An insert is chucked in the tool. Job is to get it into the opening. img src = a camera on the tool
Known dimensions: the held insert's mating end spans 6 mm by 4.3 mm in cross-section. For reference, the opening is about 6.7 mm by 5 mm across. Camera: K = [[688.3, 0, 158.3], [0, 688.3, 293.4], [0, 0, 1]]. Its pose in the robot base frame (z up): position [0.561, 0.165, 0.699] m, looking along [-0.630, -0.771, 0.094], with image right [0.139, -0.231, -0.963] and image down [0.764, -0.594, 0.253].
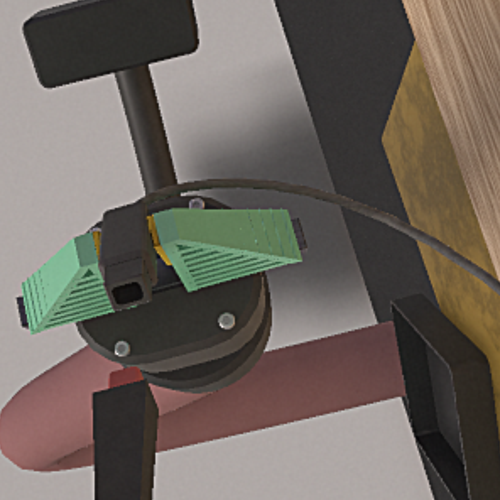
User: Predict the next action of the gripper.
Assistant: It's lined up and straight, so slide it straight in.

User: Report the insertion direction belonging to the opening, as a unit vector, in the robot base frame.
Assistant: [-0.94, -0.34, -0.02]

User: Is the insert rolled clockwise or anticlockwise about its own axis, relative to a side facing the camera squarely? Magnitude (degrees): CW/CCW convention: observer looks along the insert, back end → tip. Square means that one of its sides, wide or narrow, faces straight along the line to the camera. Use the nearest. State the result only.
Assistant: Anticlockwise, 19.3 degrees

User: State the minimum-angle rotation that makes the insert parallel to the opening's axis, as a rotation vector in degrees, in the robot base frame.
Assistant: [0, 0, 0]
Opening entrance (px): (127, 293)
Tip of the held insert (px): (126, 377)
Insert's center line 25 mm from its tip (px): (124, 478)
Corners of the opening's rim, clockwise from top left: (110, 288), (138, 280), (145, 298), (117, 306)
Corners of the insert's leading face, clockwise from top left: (107, 372), (138, 364), (145, 382), (114, 389)
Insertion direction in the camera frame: [-0.03, -0.52, 0.85]
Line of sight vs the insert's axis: 38.6 degrees
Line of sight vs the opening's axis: 31.6 degrees
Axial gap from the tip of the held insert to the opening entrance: 29.9 mm
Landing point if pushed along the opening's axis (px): (127, 293)
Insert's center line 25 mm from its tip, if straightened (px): (124, 478)
